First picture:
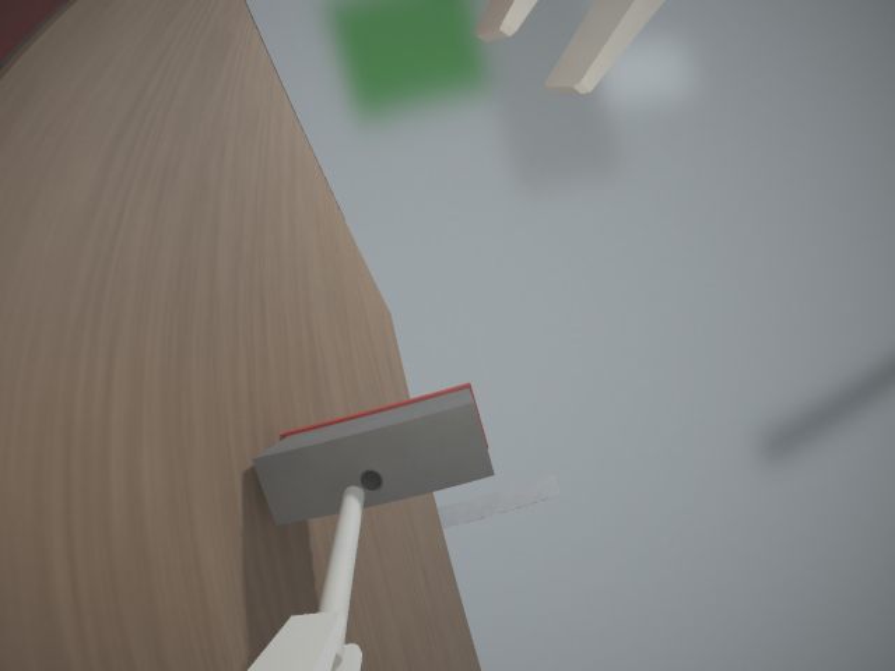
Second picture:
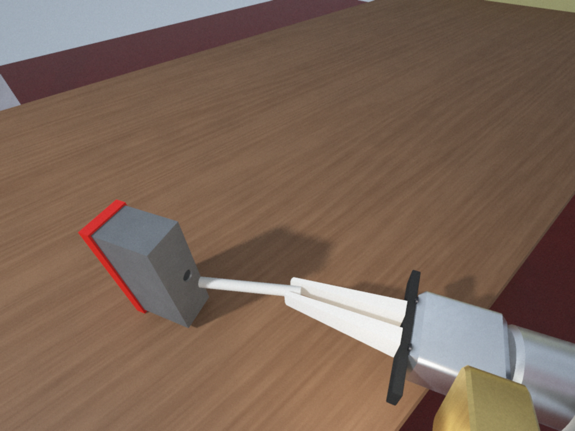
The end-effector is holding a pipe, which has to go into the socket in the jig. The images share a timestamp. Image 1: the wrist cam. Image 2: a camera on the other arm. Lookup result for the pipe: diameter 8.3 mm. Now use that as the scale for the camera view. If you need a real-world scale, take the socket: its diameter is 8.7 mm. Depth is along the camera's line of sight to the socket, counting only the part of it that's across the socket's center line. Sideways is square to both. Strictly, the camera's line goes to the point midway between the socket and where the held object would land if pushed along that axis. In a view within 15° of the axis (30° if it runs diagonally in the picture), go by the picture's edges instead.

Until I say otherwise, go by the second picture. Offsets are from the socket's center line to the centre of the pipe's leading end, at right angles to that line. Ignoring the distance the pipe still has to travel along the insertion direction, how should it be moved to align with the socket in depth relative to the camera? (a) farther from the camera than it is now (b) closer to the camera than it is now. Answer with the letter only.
b

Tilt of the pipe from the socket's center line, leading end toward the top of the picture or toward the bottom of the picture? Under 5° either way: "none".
Down

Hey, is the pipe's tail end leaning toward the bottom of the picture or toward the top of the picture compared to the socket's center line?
Up

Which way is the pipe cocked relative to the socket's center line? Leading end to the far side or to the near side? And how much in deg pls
6° to the near side

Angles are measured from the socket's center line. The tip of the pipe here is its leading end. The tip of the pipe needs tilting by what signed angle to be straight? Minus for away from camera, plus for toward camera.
-6°

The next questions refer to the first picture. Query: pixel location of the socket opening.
[370, 481]

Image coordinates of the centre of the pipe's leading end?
[354, 494]

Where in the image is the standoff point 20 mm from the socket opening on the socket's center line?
[361, 498]

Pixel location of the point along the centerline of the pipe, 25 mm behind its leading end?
[346, 534]

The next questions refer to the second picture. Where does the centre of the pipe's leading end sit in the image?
[200, 282]

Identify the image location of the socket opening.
[187, 275]

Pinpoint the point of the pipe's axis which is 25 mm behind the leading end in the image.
[231, 285]

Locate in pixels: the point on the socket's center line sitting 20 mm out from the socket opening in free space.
[210, 283]

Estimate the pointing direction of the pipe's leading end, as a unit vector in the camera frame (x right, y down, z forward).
[-0.99, -0.06, 0.14]

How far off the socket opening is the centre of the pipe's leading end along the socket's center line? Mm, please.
9 mm

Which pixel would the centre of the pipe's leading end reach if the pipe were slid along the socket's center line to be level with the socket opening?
[190, 278]

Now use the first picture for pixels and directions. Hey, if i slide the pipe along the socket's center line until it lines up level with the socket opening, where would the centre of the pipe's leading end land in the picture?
[358, 487]

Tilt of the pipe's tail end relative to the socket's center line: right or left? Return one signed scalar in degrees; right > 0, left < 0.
11

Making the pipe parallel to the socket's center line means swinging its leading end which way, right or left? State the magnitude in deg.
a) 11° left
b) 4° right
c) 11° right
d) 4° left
c
